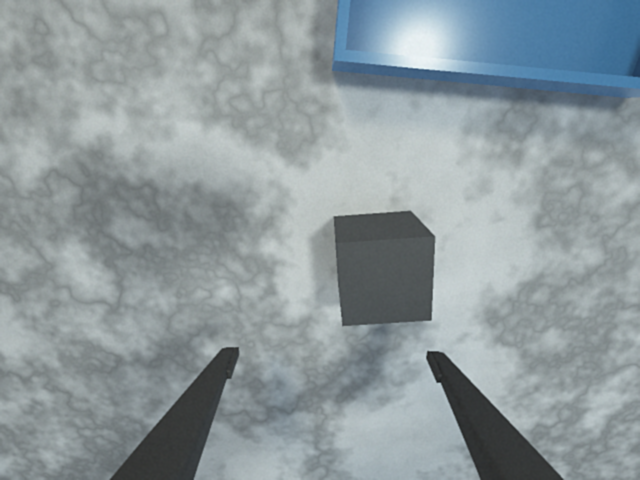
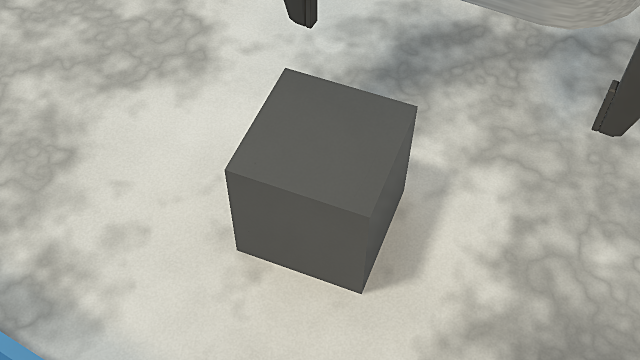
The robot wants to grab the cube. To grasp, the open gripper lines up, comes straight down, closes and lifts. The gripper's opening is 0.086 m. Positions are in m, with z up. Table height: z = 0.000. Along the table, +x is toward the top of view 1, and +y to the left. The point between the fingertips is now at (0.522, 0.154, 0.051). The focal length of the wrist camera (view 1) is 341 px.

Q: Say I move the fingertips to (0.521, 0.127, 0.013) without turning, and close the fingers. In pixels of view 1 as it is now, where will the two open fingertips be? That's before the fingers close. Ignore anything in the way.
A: (302, 306) and (454, 310)

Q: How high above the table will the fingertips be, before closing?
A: 0.013 m

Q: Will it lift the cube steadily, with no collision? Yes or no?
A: No

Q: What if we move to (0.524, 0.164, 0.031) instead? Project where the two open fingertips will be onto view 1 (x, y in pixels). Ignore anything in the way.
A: (228, 321) and (396, 325)

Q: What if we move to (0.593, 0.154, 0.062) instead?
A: (216, 205) and (455, 210)
